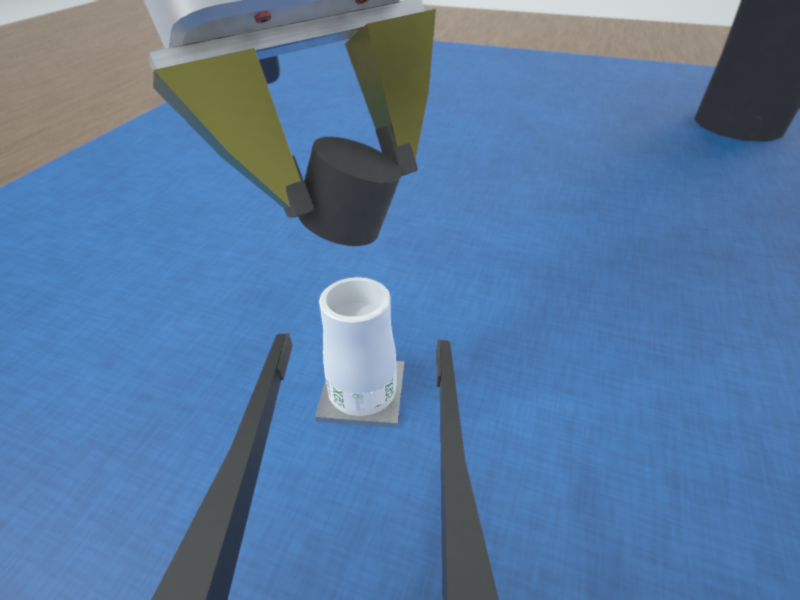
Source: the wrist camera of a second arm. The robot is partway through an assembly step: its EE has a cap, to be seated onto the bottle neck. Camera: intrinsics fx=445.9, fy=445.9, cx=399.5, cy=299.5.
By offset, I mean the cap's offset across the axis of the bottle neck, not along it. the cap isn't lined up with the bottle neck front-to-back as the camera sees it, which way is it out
back, away from the camera

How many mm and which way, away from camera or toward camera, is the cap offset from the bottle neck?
20 mm away from the camera.

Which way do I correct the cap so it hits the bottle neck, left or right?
right

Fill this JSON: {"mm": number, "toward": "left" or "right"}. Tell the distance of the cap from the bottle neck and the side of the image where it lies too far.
{"mm": 4, "toward": "left"}

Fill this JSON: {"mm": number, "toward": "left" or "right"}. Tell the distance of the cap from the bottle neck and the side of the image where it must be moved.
{"mm": 4, "toward": "right"}

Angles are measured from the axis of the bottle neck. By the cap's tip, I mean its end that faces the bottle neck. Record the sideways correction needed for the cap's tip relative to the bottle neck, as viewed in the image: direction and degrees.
Right, 20°
